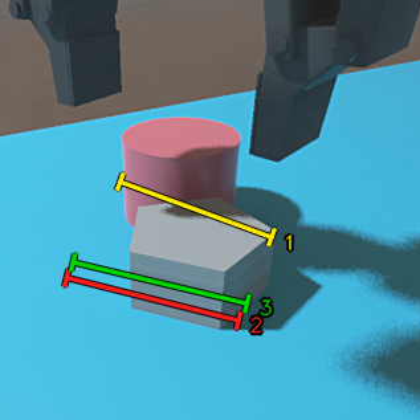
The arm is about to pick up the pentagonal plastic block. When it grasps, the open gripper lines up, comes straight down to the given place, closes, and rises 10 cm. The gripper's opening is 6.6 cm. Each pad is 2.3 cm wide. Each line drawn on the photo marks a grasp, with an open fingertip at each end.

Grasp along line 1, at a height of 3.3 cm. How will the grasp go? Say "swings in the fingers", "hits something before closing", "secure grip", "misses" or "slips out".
misses
